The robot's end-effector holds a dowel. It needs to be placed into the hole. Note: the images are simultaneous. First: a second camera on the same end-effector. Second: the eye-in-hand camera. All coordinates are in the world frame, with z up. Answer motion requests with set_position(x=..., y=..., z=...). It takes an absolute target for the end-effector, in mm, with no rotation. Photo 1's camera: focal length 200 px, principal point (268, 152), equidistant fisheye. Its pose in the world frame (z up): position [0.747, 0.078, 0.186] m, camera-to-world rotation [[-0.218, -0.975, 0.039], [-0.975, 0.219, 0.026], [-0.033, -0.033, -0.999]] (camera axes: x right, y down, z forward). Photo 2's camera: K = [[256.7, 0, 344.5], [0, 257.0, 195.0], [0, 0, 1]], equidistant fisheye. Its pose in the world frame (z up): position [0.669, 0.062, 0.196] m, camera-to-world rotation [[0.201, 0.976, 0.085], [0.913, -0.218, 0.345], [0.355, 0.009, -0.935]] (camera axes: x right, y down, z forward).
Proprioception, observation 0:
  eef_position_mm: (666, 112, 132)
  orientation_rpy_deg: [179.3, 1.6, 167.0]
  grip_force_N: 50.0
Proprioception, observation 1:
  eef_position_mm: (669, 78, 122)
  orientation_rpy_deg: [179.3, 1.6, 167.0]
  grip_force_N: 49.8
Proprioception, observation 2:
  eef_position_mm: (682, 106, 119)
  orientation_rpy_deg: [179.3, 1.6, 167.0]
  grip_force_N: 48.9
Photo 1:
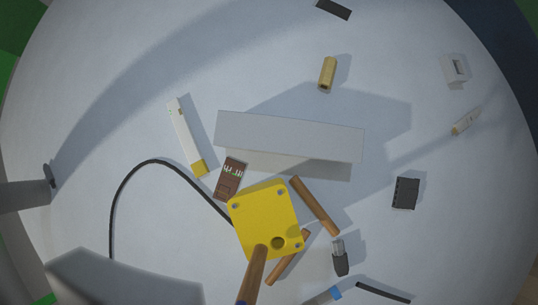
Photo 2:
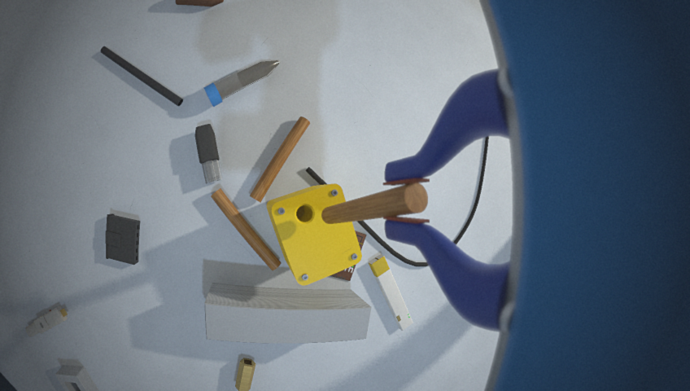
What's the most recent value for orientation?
[179.3, 1.6, 167.0]
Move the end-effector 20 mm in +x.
set_position(x=702, y=106, z=119)
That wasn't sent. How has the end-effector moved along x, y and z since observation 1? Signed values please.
(13, 28, -3)
